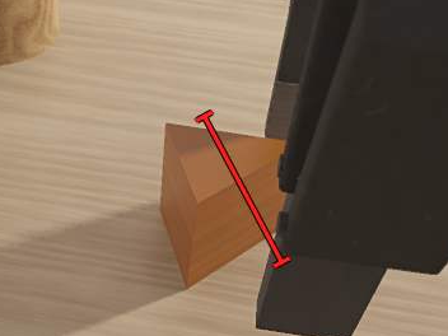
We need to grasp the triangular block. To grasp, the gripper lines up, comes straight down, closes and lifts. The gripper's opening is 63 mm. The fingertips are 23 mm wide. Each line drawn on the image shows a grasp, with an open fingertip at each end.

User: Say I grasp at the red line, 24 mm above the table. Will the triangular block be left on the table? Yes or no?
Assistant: No
